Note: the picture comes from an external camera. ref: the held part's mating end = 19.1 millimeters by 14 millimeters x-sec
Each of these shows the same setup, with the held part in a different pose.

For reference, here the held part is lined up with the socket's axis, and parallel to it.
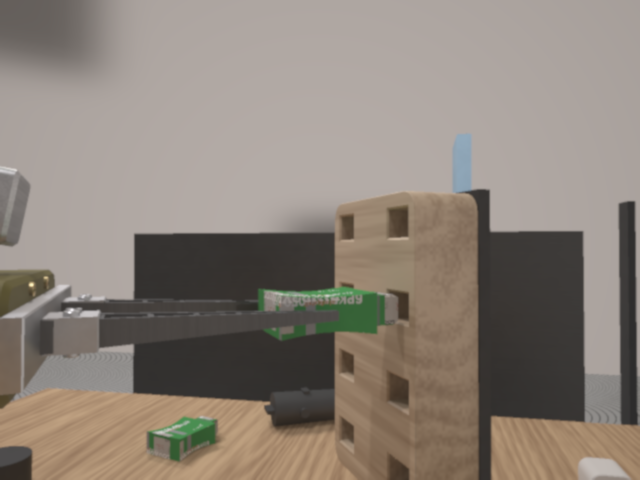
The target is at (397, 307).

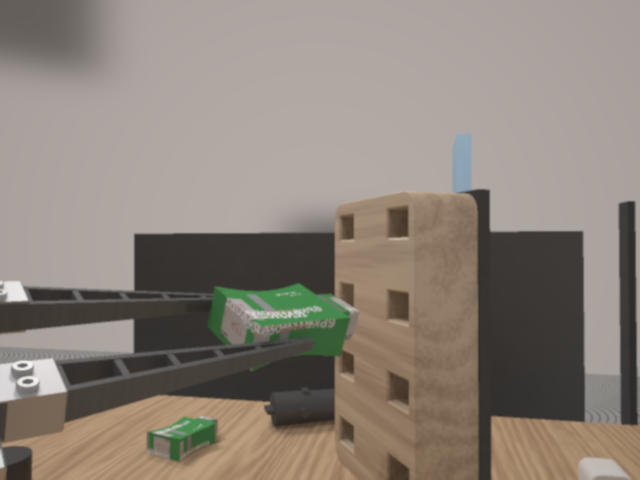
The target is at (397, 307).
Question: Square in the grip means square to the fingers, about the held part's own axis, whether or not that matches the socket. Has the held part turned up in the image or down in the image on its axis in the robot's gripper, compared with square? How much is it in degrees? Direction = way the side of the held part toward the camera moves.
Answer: 0 degrees
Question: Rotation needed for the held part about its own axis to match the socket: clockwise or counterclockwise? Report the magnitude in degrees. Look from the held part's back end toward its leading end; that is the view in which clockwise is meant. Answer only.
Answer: counterclockwise, 19 degrees
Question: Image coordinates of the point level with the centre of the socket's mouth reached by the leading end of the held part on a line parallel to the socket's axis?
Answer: (397, 313)
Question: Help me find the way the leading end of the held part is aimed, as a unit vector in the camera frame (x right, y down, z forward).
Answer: [0.77, 0.03, 0.63]
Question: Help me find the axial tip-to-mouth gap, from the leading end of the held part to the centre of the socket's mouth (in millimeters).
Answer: 27.4 mm

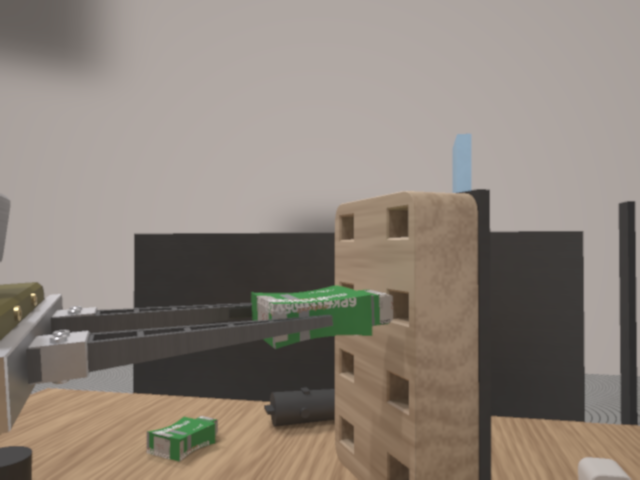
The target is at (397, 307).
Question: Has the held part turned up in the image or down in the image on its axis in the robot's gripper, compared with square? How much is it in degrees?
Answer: 0 degrees
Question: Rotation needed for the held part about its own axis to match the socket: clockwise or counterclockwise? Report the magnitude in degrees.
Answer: counterclockwise, 2 degrees
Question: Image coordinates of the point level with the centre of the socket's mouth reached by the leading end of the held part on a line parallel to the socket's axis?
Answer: (398, 304)
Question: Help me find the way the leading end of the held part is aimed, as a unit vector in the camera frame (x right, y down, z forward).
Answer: [0.93, -0.05, 0.36]
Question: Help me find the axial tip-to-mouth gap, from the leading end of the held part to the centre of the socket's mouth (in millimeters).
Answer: 7.6 mm

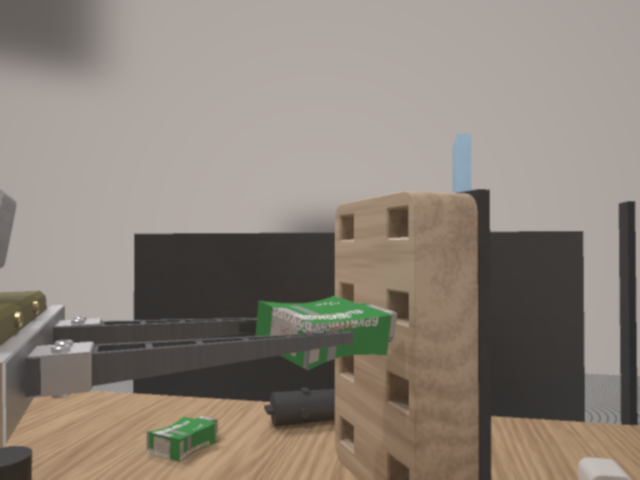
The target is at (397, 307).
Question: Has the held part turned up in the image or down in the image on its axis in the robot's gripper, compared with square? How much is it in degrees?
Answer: down, 8 degrees
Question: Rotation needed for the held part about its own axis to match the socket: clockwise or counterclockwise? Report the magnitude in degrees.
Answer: counterclockwise, 8 degrees
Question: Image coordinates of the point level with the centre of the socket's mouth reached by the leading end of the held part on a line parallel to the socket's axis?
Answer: (397, 320)
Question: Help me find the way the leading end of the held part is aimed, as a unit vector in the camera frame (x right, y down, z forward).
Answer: [0.77, 0.02, 0.64]
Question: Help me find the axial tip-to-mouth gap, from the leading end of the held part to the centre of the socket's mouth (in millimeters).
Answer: 7.2 mm

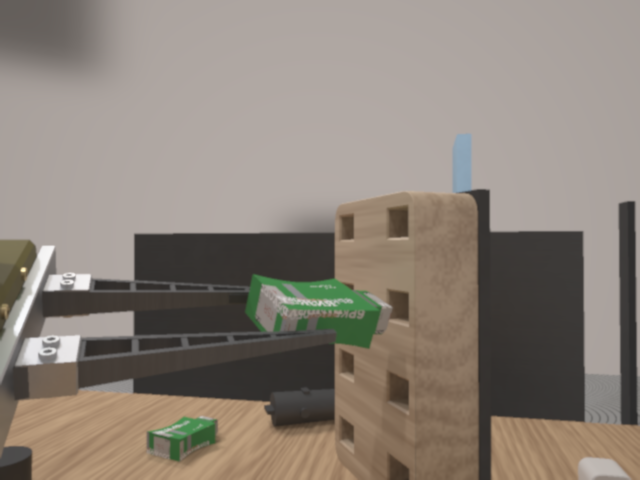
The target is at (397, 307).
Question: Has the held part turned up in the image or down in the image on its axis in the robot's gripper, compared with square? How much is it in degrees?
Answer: up, 1 degree
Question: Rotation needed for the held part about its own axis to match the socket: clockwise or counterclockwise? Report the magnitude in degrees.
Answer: counterclockwise, 18 degrees
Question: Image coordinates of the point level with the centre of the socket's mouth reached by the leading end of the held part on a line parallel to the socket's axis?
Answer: (398, 311)
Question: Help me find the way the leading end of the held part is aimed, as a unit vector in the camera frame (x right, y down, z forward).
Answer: [0.85, 0.08, 0.51]
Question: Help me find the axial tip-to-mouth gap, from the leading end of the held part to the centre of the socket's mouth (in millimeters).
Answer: 10.2 mm

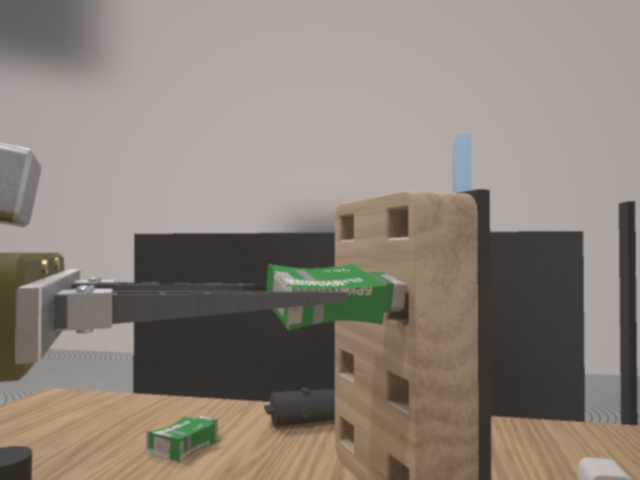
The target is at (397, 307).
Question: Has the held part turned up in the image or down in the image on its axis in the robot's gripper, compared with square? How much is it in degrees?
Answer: down, 14 degrees
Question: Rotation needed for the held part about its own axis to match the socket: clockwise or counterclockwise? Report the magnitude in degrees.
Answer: counterclockwise, 14 degrees
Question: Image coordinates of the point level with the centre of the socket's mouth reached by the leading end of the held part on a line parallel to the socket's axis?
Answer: (397, 291)
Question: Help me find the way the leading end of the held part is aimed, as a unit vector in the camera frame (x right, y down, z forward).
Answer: [0.93, 0.01, 0.36]
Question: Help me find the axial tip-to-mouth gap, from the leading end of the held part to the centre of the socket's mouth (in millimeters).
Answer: 0.1 mm

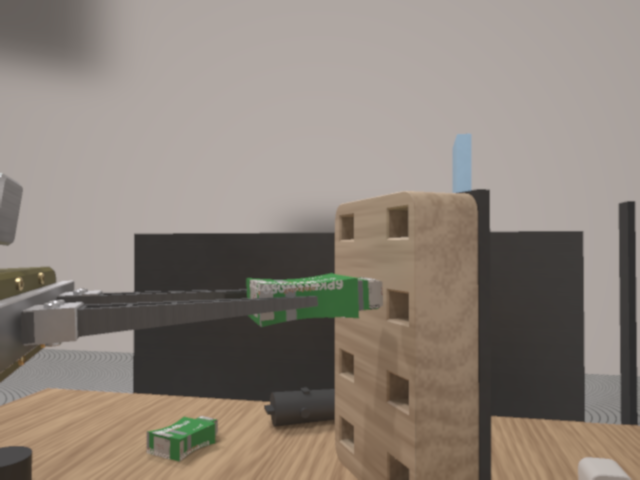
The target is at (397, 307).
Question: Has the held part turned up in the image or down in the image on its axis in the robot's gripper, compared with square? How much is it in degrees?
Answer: 0 degrees
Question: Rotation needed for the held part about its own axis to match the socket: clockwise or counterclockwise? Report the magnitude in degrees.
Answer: 0 degrees
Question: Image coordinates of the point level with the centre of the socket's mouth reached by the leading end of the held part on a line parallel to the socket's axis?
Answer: (393, 291)
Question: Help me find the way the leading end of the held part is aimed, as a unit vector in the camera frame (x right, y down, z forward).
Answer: [0.96, -0.04, 0.28]
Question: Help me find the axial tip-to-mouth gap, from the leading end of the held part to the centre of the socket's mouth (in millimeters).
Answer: 9.4 mm

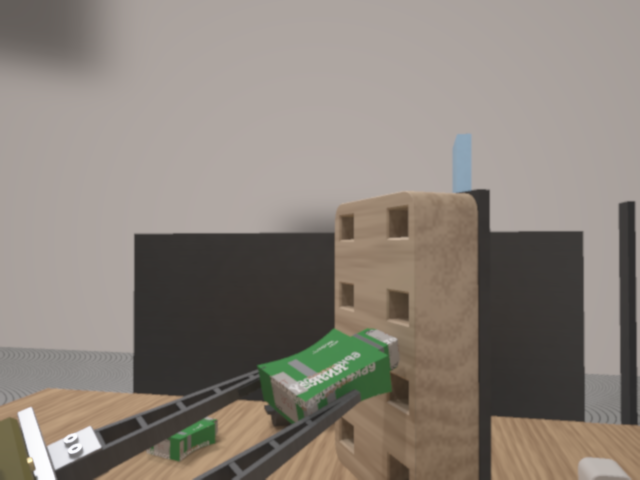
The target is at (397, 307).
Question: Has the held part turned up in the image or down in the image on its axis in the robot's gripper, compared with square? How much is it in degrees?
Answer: 0 degrees
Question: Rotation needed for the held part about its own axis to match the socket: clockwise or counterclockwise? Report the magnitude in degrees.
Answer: counterclockwise, 13 degrees
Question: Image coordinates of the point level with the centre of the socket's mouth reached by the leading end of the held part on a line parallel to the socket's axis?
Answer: (397, 343)
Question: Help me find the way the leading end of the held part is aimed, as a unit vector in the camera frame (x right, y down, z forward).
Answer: [0.80, -0.28, 0.53]
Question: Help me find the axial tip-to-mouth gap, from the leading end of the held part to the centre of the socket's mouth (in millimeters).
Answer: 5.5 mm
